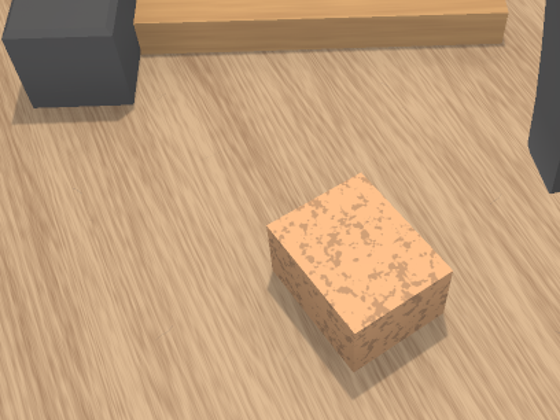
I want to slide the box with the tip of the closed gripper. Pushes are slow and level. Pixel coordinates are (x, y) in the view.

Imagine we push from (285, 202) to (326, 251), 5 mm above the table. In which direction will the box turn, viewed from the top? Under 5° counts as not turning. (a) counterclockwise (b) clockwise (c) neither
c
